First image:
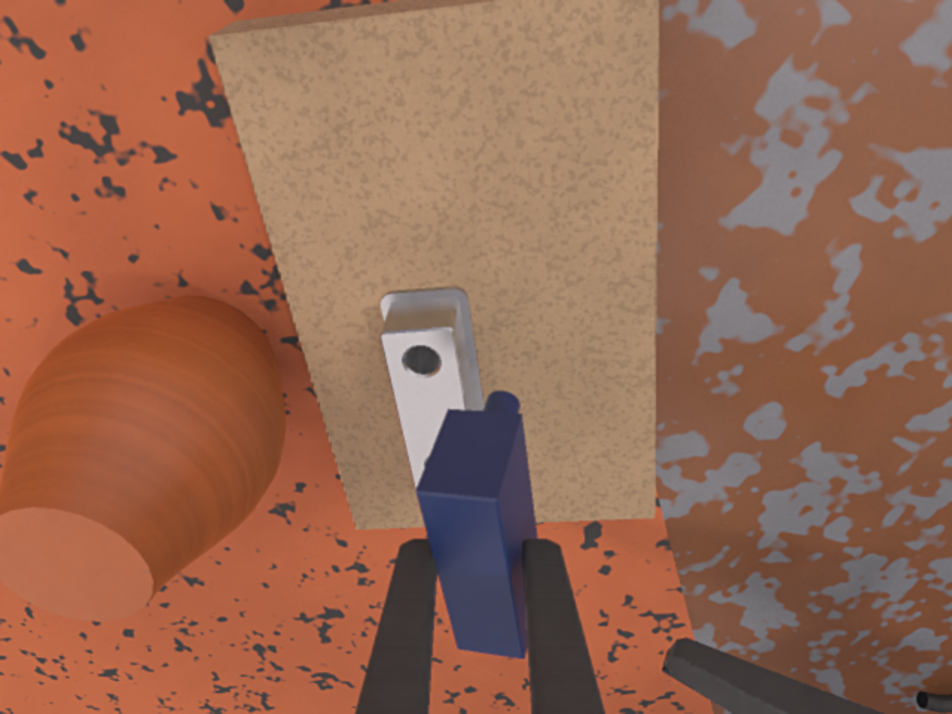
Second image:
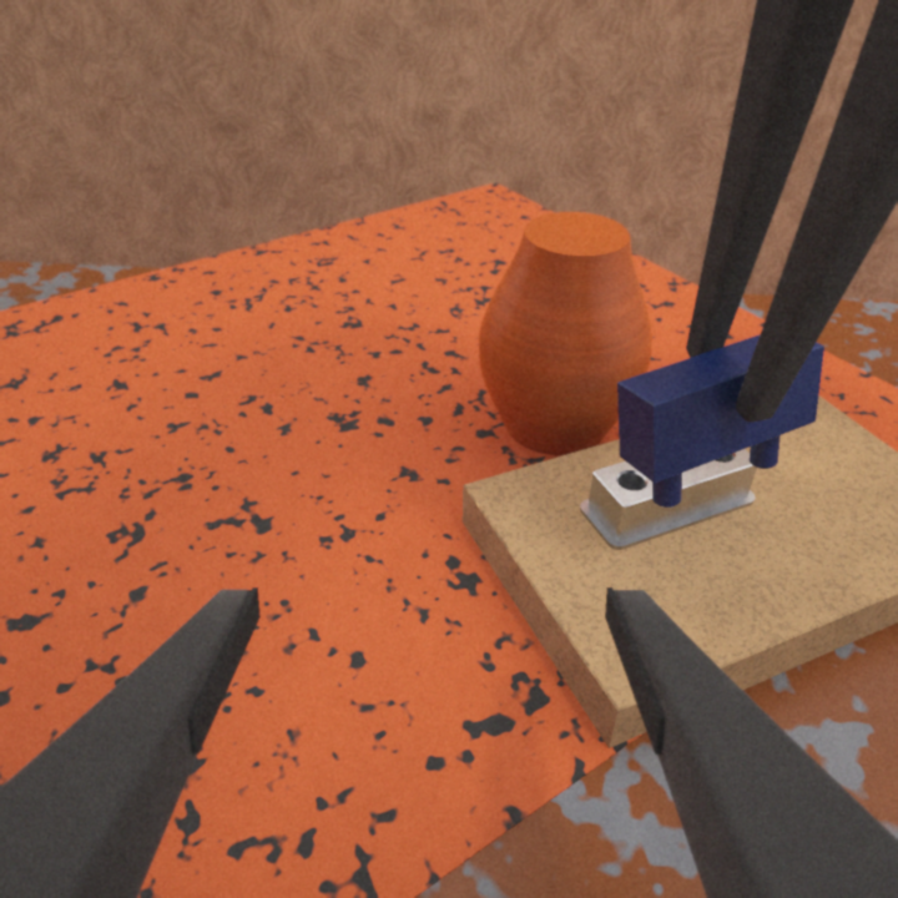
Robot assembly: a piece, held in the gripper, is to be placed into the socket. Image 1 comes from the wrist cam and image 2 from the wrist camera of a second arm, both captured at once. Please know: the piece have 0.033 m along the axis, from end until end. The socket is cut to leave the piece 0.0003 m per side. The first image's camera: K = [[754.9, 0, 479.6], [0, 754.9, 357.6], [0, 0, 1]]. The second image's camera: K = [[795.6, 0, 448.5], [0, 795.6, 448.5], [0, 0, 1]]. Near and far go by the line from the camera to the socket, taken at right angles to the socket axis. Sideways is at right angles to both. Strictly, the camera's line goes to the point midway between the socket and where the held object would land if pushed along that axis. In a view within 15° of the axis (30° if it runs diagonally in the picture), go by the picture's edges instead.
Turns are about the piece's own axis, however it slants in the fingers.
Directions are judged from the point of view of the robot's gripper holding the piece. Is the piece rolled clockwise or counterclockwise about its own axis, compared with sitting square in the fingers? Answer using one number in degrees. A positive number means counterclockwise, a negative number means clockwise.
8

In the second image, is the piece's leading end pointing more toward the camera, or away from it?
away
